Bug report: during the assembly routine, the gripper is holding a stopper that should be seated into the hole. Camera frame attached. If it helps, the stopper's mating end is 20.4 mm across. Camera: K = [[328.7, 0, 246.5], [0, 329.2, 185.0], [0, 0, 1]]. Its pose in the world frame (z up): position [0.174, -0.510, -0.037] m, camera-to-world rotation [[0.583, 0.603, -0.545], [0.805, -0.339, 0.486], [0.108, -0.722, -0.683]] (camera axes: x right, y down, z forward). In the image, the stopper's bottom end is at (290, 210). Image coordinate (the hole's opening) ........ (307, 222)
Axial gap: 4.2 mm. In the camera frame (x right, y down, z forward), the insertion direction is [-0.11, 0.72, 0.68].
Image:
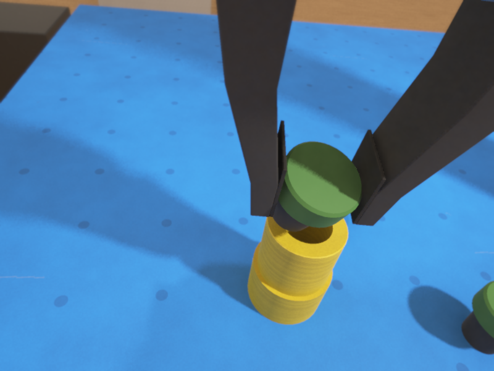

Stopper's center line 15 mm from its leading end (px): (306, 194)
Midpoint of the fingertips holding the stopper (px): (310, 195)
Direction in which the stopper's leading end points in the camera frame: [-0.27, 0.46, 0.85]
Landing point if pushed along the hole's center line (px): (288, 217)
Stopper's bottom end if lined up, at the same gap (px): (310, 216)

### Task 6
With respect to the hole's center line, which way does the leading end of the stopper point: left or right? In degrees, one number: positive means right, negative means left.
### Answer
-15.2

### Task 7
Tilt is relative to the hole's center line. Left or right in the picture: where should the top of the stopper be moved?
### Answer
Left

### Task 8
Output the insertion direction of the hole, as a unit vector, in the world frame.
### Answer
[0.00, 0.00, -1.00]

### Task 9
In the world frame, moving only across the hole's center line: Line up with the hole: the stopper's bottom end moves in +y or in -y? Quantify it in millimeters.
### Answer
5 mm +y

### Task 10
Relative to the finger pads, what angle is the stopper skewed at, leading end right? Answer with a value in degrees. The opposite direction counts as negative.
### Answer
-10.1

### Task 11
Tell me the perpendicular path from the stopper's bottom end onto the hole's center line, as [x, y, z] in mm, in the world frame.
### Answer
[6.1, 4.9, 0.0]

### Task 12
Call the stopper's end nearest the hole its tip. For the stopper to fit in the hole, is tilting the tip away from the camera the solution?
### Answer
No

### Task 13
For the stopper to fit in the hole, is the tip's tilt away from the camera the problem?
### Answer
Yes

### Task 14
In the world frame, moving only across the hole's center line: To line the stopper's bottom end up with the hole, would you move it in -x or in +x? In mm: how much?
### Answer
6 mm +x
